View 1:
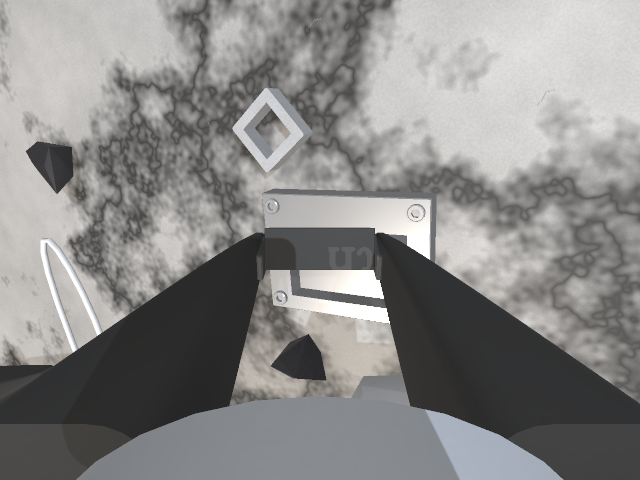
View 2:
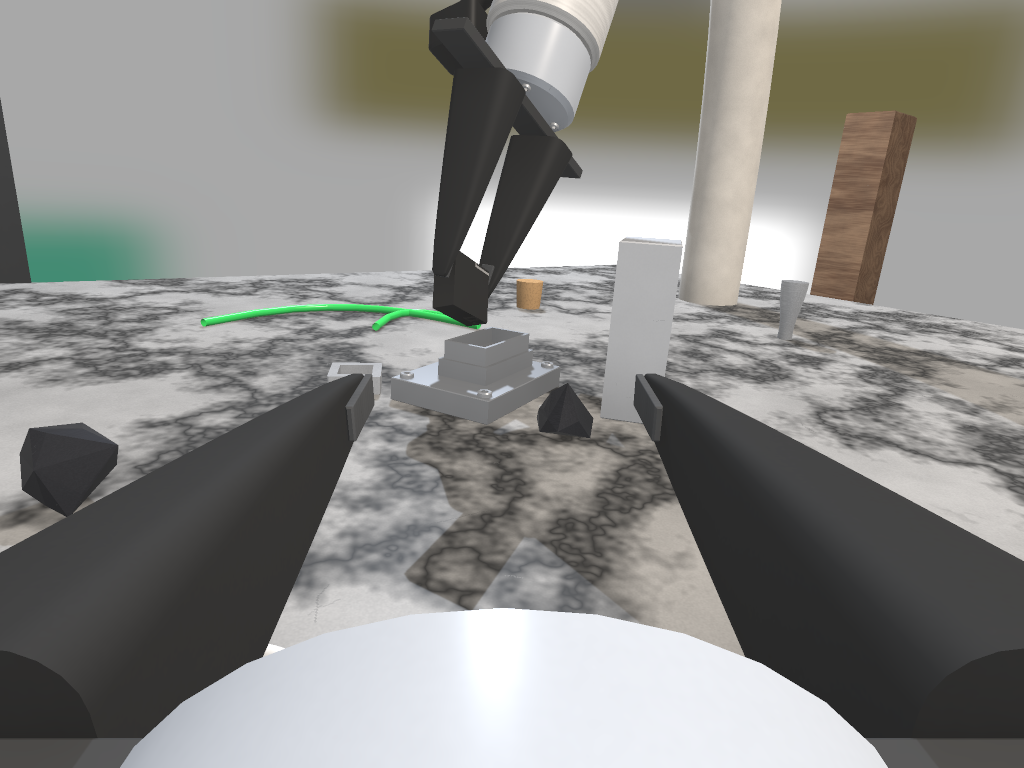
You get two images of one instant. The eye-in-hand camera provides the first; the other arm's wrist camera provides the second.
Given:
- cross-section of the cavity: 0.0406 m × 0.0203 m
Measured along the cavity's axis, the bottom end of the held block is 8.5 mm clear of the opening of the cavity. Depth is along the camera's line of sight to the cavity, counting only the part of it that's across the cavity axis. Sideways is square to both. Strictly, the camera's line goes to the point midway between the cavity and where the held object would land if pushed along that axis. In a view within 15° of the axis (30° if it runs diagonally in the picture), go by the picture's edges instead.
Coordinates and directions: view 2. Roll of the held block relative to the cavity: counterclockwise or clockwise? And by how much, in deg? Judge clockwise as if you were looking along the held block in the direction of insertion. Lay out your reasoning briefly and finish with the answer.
Across its leading end, its midline runs from (450, 317) to (470, 314)
Matched to the cavity, that would run from (450, 317) to (470, 314)
So it's rolled about 0°
So: 0°
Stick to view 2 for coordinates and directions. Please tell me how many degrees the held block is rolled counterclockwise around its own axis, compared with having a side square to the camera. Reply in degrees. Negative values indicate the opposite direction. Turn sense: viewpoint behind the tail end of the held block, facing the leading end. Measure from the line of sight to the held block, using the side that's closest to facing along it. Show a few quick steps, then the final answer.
Across its leading end, its midline runs from (450, 317) to (470, 314)
Square to the camera, that would run from (448, 315) to (472, 316)
So it's rolled about 34° clockwise
So: -34
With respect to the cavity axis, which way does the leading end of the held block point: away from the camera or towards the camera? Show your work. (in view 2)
If it were straight, the held block would be seen about 79° from end-on
It's seen about 108° from end-on
Its tail end leans 108 - 79 = 29° away from the camera, so its leading end points towards the camera
So: towards
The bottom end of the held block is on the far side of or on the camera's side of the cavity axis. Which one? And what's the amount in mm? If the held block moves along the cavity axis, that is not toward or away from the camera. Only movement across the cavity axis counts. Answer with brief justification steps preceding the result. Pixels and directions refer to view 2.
View 2: leading end at (460, 316), cavity at (488, 336)
View 1: leading end at (319, 244), cavity at (335, 277)
Let g be the gap along the axis, d the offset away from view 2's camera, and s the offset to the right in view 2
s ≈ -14.9 mm
In view 2 it looks 9.8 mm out along the axis: 0.97 g + 0.22 d + 0.01 s = 9.8
In view 1 it looks -4.3 mm out along the axis: 0.53 g - 0.82 d + 0.2 s = -4.3
Solving: g = 8.6 mm, d = 7.2 mm
So: far side, 7.2 mm
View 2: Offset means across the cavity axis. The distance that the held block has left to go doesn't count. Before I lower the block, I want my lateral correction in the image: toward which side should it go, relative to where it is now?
The right.
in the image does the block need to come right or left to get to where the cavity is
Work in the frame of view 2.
right
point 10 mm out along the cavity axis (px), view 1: (325, 287)
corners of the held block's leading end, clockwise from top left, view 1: (274, 227), (364, 227), (364, 261), (275, 261)
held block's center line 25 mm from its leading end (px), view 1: (319, 248)
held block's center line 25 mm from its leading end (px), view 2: (462, 270)
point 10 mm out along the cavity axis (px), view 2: (489, 317)
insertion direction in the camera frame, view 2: [-0.06, 0.95, 0.29]
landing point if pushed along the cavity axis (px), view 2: (460, 332)
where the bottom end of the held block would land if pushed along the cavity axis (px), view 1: (328, 237)
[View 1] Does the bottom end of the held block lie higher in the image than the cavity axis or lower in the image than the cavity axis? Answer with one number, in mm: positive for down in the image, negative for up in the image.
-13.5
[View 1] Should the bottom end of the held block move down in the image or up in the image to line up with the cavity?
down
